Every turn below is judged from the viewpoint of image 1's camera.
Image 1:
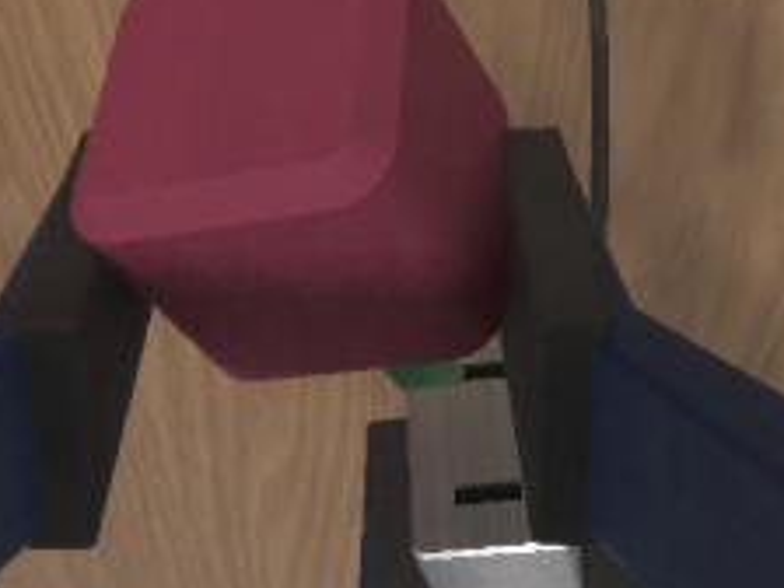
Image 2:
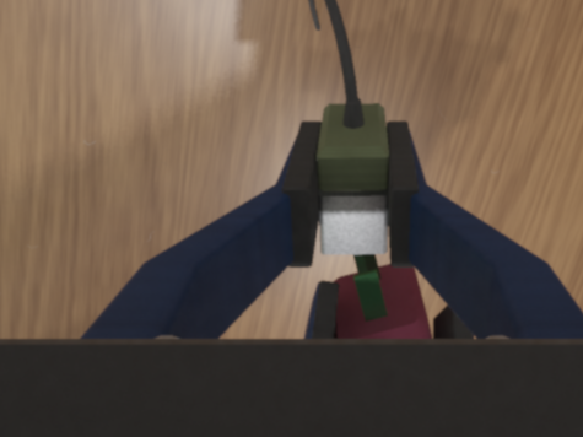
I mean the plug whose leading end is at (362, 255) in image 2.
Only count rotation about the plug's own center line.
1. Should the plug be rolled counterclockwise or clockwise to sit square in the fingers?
counterclockwise
